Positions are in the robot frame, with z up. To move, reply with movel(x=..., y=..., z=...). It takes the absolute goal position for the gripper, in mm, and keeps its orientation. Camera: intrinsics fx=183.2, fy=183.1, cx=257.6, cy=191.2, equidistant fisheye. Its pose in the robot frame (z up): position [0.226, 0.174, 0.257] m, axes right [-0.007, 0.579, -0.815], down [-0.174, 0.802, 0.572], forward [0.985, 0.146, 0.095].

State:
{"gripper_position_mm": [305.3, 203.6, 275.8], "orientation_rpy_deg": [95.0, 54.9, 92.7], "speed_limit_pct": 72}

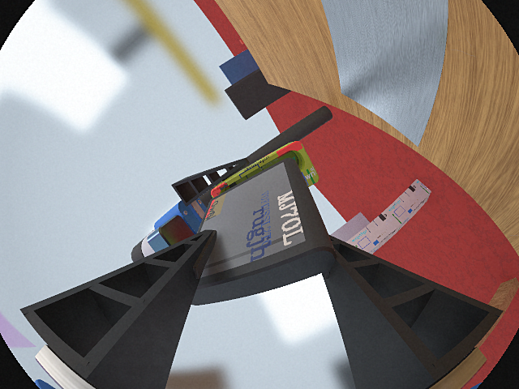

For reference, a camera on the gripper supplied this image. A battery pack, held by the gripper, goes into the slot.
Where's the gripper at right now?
[305.3, 203.6, 275.8]
